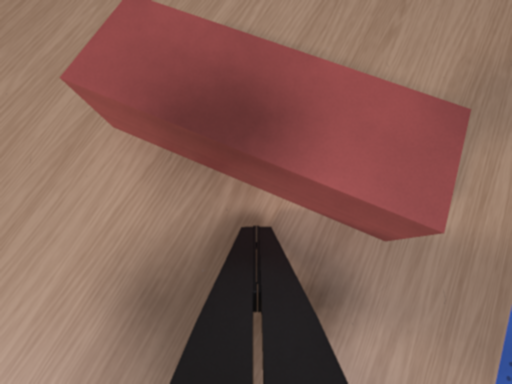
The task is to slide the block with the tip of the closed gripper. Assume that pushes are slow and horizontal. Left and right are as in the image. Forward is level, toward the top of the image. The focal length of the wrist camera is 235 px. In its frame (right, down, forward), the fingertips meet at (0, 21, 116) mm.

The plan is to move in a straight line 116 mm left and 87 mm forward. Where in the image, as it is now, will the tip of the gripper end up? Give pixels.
(62, 88)

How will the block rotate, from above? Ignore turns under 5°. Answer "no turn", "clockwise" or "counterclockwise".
no turn
